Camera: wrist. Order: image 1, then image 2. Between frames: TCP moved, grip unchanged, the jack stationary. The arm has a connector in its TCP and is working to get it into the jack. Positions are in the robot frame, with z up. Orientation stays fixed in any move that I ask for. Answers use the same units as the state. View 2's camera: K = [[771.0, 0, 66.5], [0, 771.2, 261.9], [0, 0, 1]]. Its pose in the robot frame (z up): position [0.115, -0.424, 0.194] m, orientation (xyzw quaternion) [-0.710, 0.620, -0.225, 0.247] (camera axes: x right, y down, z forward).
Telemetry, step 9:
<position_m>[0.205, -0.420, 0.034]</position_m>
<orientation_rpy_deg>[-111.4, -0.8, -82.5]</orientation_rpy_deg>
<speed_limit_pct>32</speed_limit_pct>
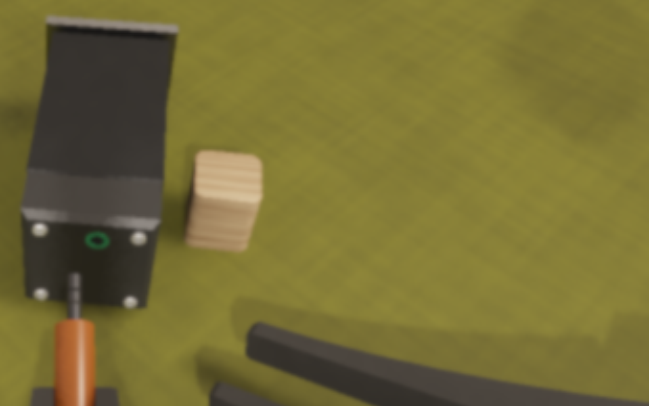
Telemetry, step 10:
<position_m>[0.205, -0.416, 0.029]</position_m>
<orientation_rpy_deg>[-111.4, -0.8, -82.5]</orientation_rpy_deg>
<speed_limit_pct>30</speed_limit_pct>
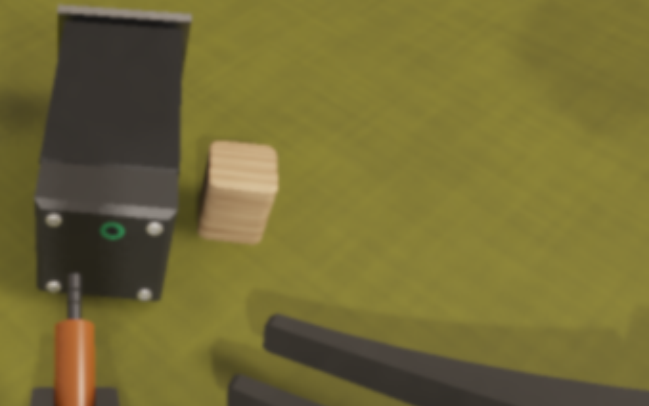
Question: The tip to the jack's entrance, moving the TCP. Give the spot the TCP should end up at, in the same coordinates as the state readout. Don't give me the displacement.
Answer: [0.225, -0.424, 0.025]
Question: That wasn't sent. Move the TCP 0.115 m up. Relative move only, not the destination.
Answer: [0.000, 0.000, 0.115]
